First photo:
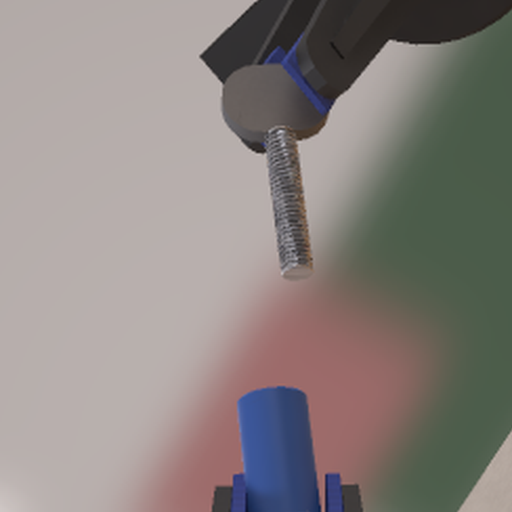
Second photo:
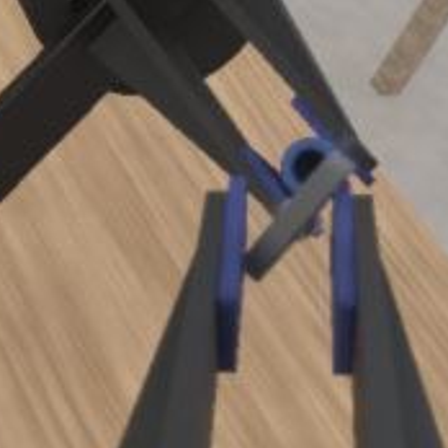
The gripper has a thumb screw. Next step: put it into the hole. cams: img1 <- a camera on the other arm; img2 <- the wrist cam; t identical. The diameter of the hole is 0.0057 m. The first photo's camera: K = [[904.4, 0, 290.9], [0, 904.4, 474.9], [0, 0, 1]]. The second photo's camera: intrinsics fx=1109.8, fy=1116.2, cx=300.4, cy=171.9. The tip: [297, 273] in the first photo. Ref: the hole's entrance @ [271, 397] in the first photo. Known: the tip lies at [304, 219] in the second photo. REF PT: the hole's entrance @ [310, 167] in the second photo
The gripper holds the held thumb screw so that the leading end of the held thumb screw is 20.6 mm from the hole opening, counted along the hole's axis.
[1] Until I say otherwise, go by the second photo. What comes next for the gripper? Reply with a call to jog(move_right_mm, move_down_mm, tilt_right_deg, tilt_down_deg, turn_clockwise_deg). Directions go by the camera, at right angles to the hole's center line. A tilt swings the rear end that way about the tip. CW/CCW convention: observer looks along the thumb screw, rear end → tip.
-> jog(0.3, -8.4, 0, 0, 0)
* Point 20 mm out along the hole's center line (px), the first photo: [256, 263]
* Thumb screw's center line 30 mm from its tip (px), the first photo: [275, 97]
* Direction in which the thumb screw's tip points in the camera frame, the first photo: [0.11, 0.97, -0.23]
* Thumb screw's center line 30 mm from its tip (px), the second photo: [296, 216]
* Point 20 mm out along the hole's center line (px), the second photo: [307, 159]
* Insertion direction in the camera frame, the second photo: [0.03, 0.05, 1.00]
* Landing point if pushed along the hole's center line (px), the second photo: [308, 221]
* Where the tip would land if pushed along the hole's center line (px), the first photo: [314, 406]
